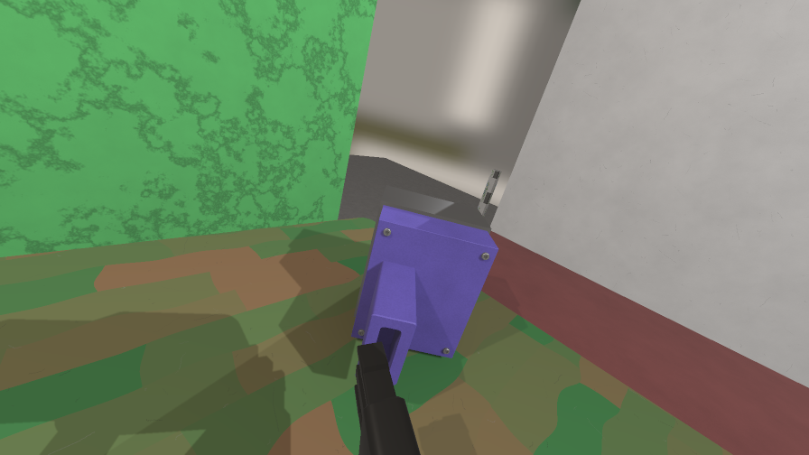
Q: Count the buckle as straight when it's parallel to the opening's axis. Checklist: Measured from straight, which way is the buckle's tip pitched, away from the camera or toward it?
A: The tip is pitched 7.4° toward the camera.
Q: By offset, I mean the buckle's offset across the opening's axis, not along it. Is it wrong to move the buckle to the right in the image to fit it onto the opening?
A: No
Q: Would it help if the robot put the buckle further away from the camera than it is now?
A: Yes
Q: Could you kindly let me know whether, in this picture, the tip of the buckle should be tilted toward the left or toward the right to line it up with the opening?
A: The tip should be tilted toward the right.
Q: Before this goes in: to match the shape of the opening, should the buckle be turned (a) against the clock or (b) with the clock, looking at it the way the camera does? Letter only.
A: b
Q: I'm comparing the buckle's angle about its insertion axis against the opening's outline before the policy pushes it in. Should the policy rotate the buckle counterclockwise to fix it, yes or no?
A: No.
